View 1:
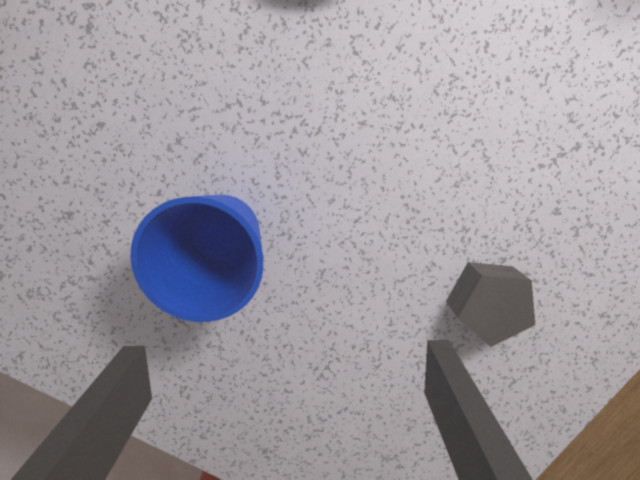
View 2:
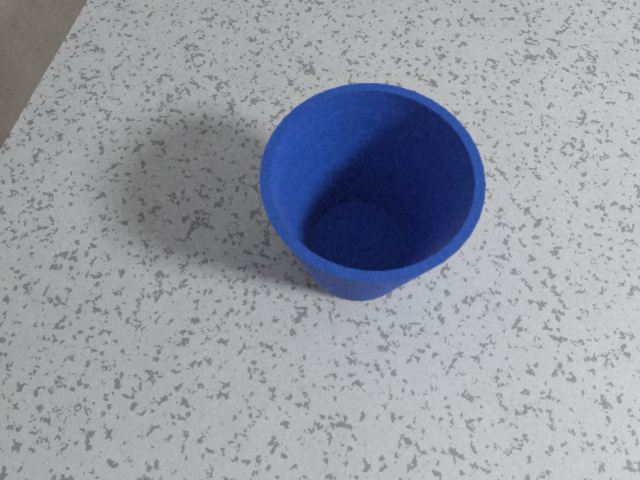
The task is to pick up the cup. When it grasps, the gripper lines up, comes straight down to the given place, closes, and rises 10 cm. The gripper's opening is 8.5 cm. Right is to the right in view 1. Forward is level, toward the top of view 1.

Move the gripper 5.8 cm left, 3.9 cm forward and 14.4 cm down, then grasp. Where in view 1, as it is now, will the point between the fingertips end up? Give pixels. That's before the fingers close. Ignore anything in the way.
[205, 178]

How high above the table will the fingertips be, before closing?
3.8 cm

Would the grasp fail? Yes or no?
Yes
